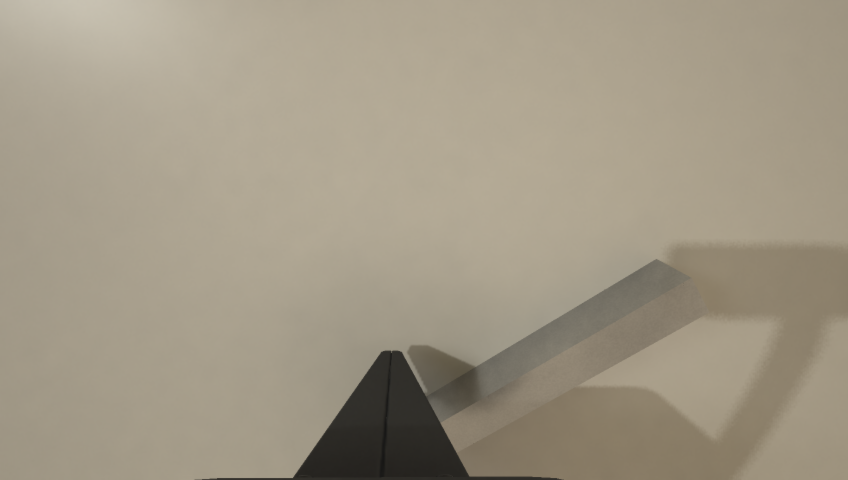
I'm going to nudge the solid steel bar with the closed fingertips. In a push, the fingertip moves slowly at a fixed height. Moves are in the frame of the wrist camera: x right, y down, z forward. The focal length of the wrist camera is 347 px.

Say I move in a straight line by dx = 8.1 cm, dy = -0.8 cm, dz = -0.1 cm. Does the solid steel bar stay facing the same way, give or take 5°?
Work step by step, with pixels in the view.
The push goes from (391, 353) to (598, 334).
In the view, it goes mostly right.
The center of mass is at (533, 369).
The push's line passes above the center of mass.
Pushing right, above the center of mass, turns it clockwise.
Answer: No

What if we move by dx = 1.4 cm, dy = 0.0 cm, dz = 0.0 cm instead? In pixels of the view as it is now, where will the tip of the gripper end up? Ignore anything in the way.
(425, 353)

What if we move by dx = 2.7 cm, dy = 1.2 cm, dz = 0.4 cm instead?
(459, 380)
